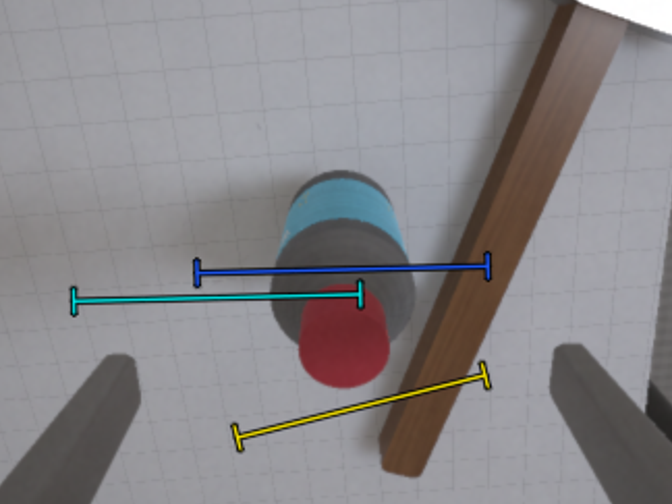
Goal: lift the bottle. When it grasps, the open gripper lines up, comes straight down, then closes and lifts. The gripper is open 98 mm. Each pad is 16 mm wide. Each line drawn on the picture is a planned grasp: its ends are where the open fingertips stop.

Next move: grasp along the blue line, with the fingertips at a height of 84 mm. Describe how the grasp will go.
It slips out of the fingers as they lift.
